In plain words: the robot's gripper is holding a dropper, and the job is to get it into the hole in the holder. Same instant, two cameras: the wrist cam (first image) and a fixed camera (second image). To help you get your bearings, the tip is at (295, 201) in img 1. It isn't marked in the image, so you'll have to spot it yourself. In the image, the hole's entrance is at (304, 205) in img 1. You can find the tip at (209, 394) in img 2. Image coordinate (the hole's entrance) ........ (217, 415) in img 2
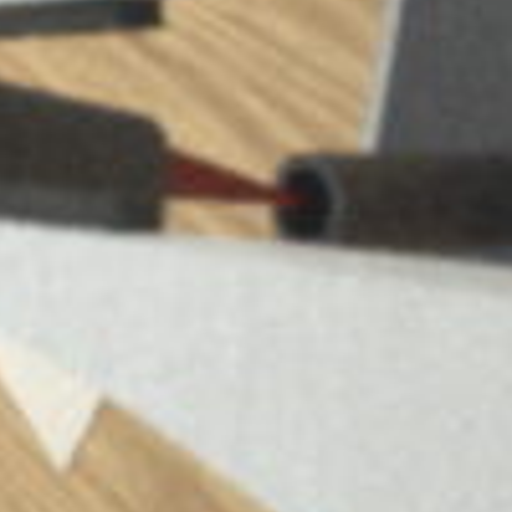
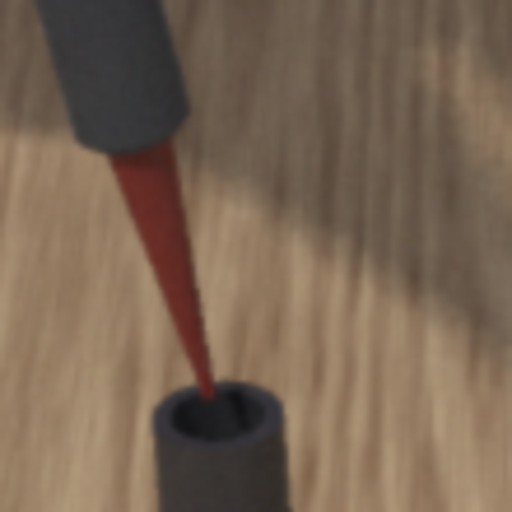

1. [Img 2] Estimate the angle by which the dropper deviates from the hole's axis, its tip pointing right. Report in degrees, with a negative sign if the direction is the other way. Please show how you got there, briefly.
Tip at (209, 394)
30 mm back along its center line: (119, 74)
If it were straight, that would be at (183, 74)
The difference has a component of 63.9 px left
At about 12.6 px/mm, that's 63.9 / 12.6 = 5.1 mm
Its tail end leans asin(5.1 / 30) = 10° that way, so its tip points right
So: 10

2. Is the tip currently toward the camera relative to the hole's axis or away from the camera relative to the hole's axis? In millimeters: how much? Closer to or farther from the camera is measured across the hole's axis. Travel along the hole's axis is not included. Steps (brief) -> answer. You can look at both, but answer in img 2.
Img 2: tip at (209, 394), hole at (217, 415)
Img 1: tip at (295, 201), hole at (304, 205)
Let g be the gap along the axis, d the offset away from img 2's camera, and s the offset to the right in img 2
s ≈ -0.5 mm
In img 2 it looks 1.8 mm out along the axis: 0.85 g + 0.53 d = 1.8
In img 1 it looks 1.0 mm out along the axis: 0.69 g - 0.68 d + 0.26 s = 1.0
Solving: g = 1.9 mm, d = 0.3 mm
So: away, 0.3 mm

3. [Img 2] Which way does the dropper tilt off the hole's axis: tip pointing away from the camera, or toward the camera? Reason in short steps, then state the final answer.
If it were straight, the dropper would be seen about 58° from end-on
It's seen about 62° from end-on
Its tail end leans 62 - 58 = 4° away from the camera, so its tip points toward the camera
So: toward
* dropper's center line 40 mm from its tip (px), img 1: (24, 143)
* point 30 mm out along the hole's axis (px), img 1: (90, 211)
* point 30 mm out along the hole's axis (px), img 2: (191, 96)
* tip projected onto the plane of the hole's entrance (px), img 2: (211, 414)
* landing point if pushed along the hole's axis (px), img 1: (307, 201)
